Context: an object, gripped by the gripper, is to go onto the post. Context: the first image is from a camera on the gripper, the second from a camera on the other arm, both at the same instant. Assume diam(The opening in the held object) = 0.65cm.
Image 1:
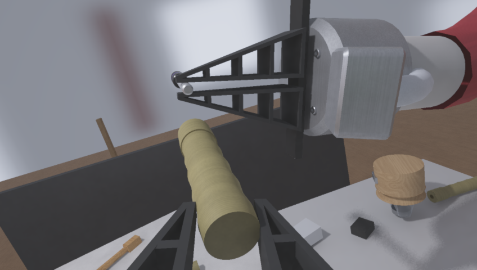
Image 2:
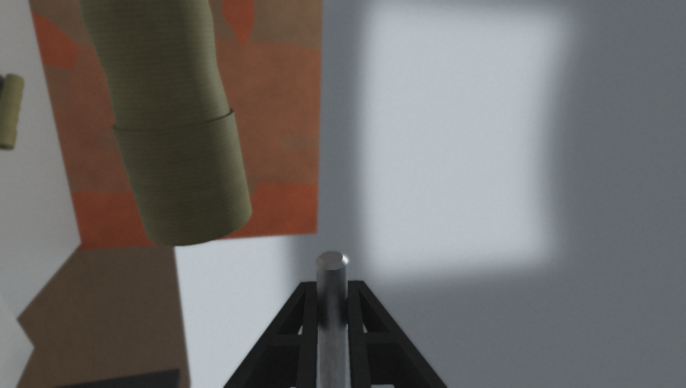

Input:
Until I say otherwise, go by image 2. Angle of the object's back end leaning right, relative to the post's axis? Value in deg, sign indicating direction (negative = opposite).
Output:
-3.4

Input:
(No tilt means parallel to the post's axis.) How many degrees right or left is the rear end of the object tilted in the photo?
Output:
3.4° left.

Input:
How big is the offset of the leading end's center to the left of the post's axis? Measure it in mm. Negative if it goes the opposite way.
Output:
+22.5

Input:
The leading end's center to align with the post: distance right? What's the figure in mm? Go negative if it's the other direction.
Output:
+22.5
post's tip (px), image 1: [187, 89]
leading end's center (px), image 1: [194, 134]
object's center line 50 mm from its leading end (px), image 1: [211, 179]
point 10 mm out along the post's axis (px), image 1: [189, 91]
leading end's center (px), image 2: [201, 220]
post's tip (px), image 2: [331, 256]
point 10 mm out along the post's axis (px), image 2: [331, 209]
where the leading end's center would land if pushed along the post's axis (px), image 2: [208, 261]
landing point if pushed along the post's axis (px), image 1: [192, 130]

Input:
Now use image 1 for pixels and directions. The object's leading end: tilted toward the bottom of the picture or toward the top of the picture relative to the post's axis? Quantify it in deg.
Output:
up, 3.5°

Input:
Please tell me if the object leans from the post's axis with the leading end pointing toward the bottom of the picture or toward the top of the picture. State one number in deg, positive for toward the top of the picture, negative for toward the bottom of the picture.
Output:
+3.5
